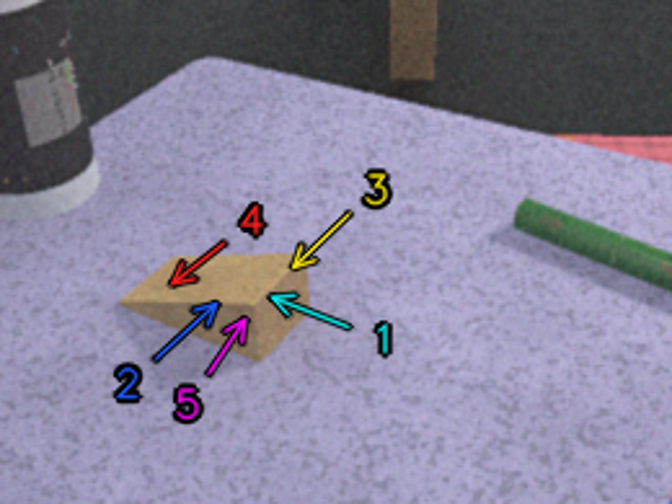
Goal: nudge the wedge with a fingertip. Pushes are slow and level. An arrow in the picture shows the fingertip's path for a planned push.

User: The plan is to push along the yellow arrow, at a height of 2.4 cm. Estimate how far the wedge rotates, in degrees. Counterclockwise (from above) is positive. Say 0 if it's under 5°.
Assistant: -12
